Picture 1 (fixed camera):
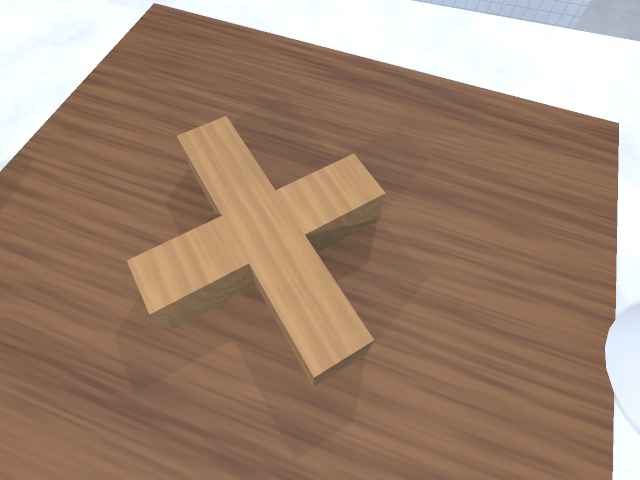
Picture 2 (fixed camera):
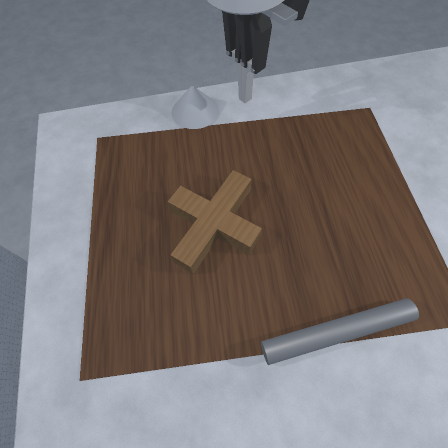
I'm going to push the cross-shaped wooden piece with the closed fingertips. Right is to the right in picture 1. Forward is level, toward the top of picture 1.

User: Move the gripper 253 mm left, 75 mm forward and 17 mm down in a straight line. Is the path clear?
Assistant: Yes
